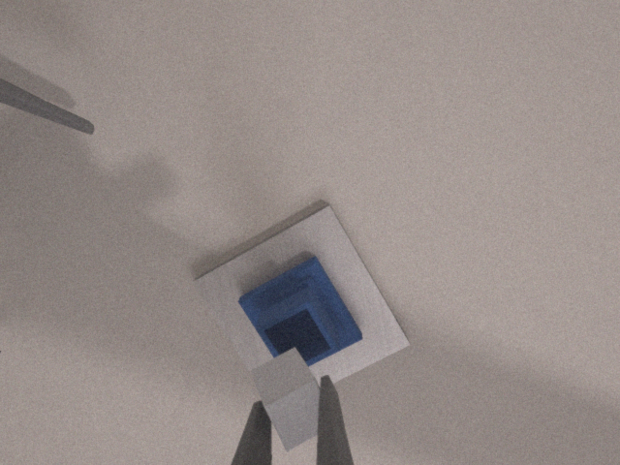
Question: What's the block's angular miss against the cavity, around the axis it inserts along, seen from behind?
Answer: 7 degrees clockwise
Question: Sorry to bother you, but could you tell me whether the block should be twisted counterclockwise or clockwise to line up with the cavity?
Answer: Counterclockwise
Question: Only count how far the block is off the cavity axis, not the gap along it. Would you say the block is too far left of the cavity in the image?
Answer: Yes
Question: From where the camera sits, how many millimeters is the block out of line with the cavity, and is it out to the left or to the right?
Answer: 3.0 mm, to the left
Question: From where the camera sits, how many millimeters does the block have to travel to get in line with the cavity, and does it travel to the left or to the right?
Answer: 3.0 mm, to the right
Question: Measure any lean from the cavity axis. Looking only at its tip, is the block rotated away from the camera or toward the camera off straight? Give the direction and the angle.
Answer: Away from the camera, 9°
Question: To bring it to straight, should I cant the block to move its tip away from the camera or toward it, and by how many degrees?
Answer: Tip toward the camera, 9°
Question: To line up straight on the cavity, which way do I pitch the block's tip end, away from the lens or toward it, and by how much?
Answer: Toward the lens, 9°
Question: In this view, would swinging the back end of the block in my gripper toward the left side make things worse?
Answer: No
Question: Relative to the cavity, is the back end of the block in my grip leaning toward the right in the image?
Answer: Yes
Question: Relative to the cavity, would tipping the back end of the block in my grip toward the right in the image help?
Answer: No
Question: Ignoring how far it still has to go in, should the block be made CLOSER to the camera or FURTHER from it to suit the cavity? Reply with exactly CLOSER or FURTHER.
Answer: CLOSER
